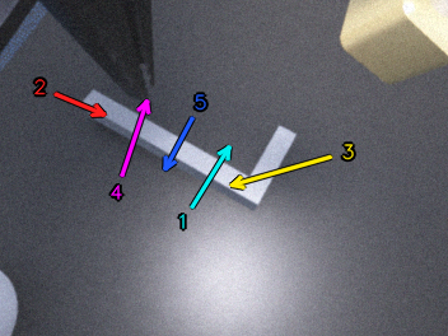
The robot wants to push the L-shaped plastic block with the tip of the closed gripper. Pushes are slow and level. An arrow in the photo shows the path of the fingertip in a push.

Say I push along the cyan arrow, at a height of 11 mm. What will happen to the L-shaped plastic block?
It slides, and turns counterclockwise by about 25° (seen from above).
